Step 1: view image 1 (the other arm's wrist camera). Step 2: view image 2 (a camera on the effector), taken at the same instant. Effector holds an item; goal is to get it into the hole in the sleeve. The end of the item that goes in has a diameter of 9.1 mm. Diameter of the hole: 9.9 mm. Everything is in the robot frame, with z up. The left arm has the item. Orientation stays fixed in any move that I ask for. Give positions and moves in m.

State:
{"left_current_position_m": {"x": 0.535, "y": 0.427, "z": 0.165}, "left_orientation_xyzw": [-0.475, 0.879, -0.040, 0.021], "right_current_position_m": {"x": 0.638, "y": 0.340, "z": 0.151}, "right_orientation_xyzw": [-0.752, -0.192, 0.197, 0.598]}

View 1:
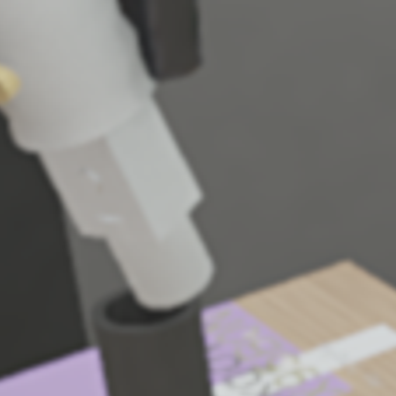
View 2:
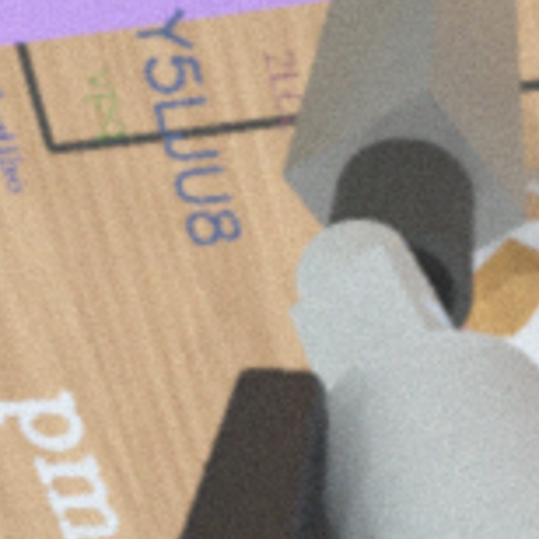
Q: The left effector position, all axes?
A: {"x": 0.535, "y": 0.427, "z": 0.165}
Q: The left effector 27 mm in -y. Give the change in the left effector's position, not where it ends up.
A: {"x": 0.000, "y": -0.027, "z": 0.000}
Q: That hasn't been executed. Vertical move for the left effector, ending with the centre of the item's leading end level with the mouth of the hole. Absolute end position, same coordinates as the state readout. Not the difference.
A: {"x": 0.535, "y": 0.427, "z": 0.161}
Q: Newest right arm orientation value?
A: [-0.752, -0.192, 0.197, 0.598]
